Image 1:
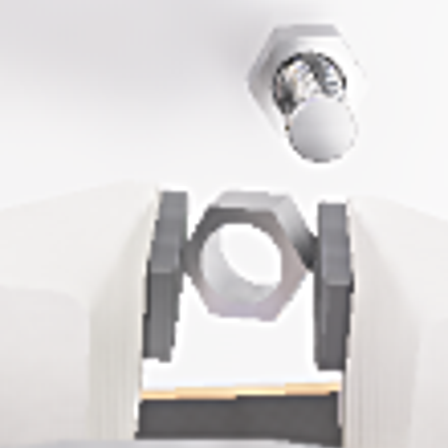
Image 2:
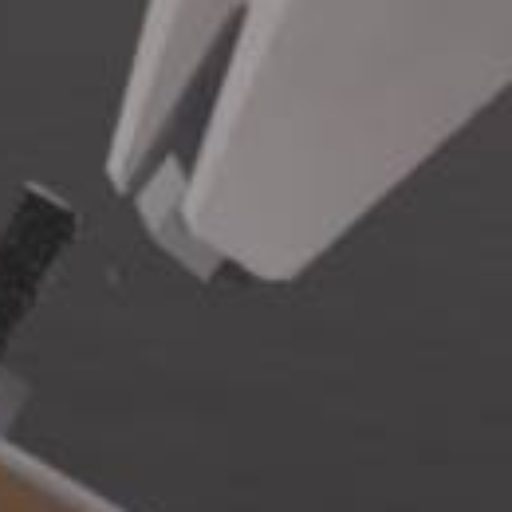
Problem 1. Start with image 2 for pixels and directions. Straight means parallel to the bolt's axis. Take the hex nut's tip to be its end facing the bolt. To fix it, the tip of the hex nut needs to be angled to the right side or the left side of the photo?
It needs to be angled to the right side.
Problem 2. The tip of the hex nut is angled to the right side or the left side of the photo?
It is angled to the left side.
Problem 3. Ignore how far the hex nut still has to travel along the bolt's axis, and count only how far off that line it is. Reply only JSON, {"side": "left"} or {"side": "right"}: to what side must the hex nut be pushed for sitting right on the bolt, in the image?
{"side": "left"}
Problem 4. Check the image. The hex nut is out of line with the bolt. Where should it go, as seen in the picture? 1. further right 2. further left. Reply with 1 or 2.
2
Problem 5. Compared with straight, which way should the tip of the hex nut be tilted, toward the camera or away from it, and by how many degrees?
Toward the camera, 20°
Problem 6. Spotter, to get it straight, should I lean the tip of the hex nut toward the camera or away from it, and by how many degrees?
Toward the camera, 20°
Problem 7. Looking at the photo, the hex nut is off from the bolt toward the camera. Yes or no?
Yes
